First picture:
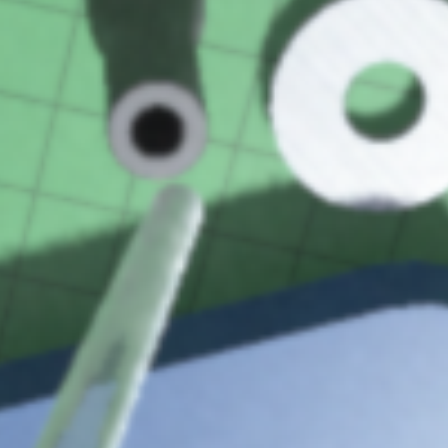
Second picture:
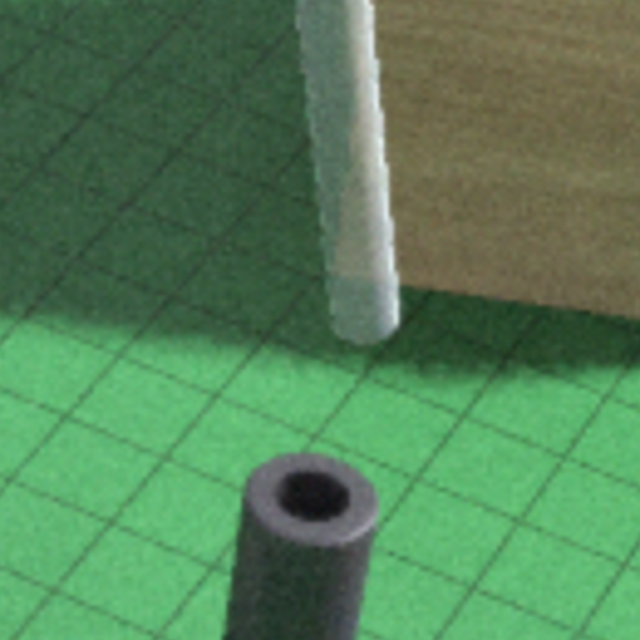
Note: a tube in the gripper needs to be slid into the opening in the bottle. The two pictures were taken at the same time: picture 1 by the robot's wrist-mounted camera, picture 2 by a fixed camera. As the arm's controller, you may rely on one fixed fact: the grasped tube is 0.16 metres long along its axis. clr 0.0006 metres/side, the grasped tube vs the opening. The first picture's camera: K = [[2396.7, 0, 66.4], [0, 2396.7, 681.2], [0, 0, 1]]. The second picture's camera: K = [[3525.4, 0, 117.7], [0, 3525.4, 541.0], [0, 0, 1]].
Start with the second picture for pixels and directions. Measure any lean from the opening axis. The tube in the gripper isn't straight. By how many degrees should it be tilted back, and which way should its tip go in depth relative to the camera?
6°, tip toward the camera
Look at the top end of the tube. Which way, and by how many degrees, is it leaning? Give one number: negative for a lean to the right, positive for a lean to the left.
+11°
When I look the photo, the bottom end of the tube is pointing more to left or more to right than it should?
right
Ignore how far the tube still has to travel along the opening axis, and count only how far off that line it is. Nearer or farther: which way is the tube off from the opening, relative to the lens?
Farther
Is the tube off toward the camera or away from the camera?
away from the camera
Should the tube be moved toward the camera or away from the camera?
toward the camera
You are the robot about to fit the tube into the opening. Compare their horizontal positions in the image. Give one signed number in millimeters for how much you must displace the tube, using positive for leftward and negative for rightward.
+2.3 mm
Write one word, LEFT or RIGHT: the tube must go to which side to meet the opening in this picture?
LEFT
